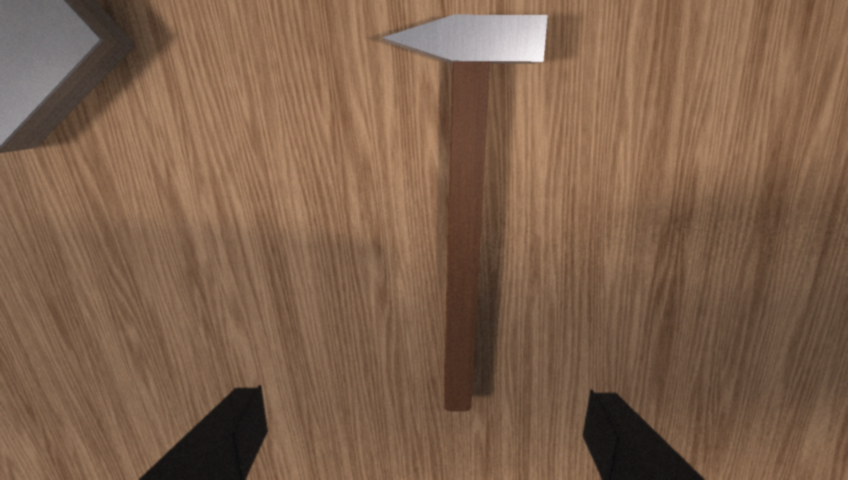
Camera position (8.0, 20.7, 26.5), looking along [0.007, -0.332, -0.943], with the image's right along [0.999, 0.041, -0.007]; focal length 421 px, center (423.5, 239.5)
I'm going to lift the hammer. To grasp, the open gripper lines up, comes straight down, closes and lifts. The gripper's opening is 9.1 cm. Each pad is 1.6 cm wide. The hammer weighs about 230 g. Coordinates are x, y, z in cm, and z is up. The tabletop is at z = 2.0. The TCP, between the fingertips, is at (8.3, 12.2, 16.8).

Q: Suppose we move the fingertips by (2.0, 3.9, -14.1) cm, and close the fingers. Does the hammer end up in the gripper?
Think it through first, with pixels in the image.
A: Open fingertips: (385, 178) and (545, 180)
Their height above the table: 0.7 cm
Way in: clear.
The fingers overlap it by 0.8 cm from their tips.
Width at the pads: 1.7 cm
Once gripped, the pads press on it head-on.
Weight: about 230 g
Center of mass: (474, 79), 5.3 cm horizontally from the middle of where it's gripped
The pads can hold that.
Answer: Yes

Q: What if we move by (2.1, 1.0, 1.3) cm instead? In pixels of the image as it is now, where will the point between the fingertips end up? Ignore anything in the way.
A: (510, 420)

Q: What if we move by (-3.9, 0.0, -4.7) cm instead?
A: (326, 320)

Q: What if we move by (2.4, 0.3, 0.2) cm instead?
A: (512, 410)

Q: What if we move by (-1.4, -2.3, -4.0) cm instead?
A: (386, 383)

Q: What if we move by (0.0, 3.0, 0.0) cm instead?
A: (430, 316)
